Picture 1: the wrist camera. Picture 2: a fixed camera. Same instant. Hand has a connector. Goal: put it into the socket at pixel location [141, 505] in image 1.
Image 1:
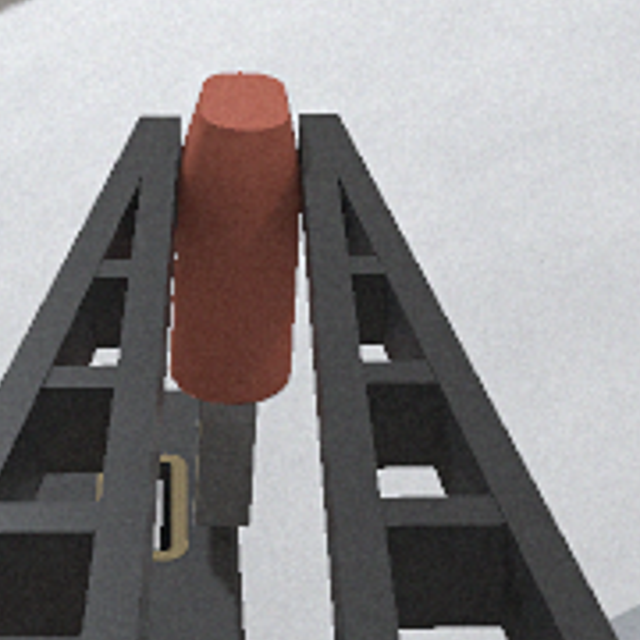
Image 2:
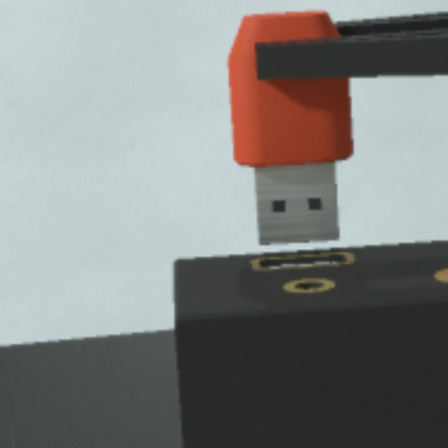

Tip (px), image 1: [222, 484]
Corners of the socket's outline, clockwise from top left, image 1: [112, 463], [172, 462], [173, 551], [108, 552]
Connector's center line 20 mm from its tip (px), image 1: [235, 259]
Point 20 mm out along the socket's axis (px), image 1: [144, 280]
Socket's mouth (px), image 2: [302, 261]
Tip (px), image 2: [298, 240]
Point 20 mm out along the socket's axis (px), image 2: [295, 126]
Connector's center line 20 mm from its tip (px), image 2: [290, 106]
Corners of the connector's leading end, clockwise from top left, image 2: [258, 239], [338, 234], [339, 240], [258, 245]
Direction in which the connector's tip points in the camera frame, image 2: [0.06, 0.99, 0.15]
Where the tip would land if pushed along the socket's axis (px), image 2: [299, 251]
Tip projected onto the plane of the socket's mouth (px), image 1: [222, 503]
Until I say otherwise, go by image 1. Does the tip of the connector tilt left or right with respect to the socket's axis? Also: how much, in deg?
2° left
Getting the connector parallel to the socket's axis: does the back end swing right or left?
Left
